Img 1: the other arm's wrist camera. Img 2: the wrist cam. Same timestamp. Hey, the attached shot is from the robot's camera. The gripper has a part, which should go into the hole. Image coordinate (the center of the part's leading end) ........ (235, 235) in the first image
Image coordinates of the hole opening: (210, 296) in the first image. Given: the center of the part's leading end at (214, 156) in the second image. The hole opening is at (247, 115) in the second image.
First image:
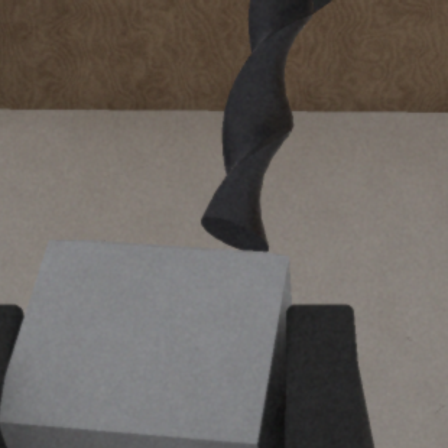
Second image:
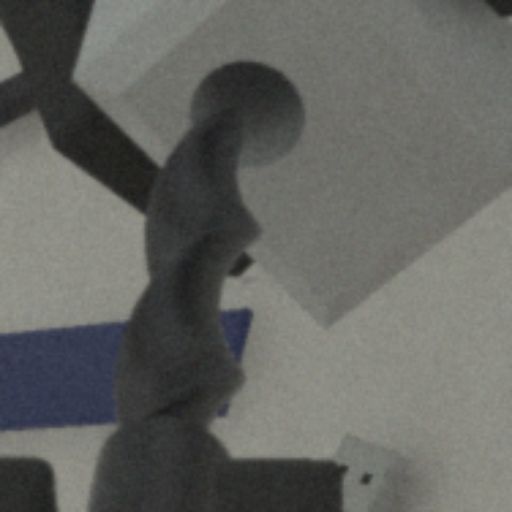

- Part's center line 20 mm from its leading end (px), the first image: (263, 99)
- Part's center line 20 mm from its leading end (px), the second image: (193, 293)
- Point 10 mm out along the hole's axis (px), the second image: (239, 175)
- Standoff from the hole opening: 7.0 mm
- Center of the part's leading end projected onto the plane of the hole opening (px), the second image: (220, 115)
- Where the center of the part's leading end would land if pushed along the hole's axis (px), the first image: (224, 289)
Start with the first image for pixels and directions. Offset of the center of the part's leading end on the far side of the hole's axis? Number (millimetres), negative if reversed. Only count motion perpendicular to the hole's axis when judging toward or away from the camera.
-1.5
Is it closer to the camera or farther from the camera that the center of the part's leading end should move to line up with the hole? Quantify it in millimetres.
1.5 mm farther
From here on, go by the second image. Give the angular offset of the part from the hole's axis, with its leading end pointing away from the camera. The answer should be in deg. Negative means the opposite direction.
0
